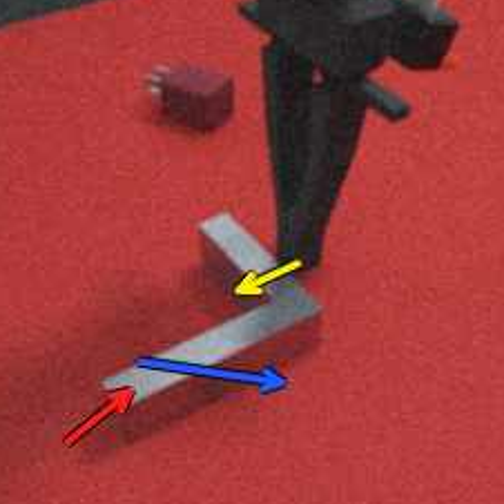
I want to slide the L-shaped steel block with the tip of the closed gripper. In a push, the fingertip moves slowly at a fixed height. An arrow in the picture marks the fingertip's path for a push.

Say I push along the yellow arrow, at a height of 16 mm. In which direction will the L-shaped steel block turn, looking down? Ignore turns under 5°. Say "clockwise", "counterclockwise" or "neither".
counterclockwise
